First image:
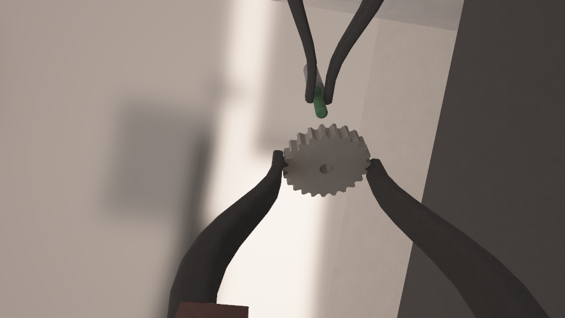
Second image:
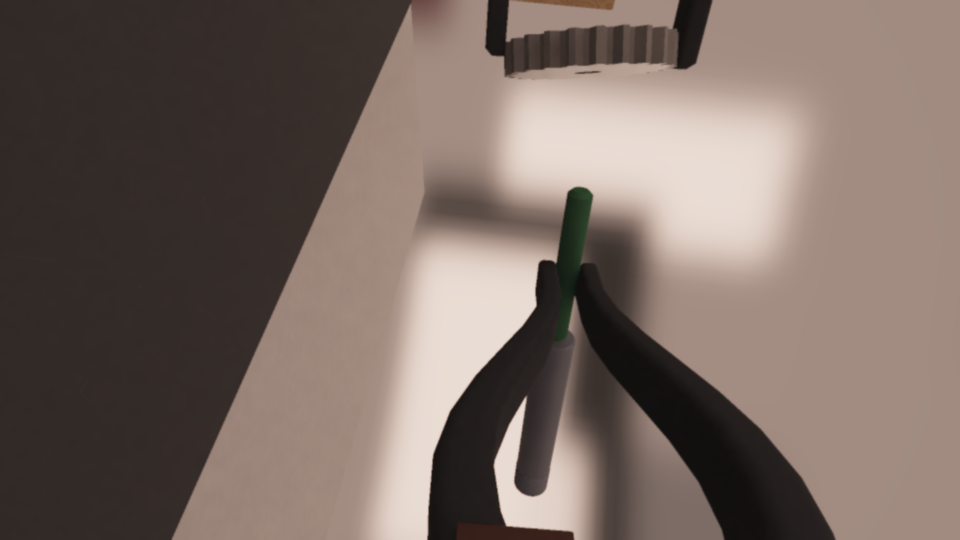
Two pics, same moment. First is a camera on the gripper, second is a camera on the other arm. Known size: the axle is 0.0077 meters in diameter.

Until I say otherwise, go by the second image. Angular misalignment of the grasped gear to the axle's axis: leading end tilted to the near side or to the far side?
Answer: Near side
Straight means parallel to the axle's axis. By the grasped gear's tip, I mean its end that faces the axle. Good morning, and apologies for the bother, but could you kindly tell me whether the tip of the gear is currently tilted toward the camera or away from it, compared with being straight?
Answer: Toward
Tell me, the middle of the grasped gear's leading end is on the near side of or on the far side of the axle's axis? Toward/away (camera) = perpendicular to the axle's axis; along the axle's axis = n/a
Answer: Far side
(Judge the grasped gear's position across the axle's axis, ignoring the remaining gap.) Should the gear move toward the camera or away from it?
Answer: toward
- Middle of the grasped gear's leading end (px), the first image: [324, 157]
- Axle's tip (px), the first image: [321, 113]
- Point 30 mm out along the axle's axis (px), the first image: [326, 131]
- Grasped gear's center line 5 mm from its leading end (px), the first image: [325, 163]
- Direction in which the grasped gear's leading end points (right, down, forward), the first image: [-0.06, -0.69, 0.72]
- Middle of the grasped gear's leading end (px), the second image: [587, 72]
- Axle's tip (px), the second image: [581, 189]
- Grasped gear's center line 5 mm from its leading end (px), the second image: [588, 53]
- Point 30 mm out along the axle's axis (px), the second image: [599, 83]
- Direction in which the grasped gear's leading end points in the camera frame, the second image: [0.04, 0.96, 0.27]
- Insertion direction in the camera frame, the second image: [-0.06, 0.85, 0.53]
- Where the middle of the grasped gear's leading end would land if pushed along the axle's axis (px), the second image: [572, 169]
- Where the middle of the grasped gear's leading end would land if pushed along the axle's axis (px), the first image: [320, 136]
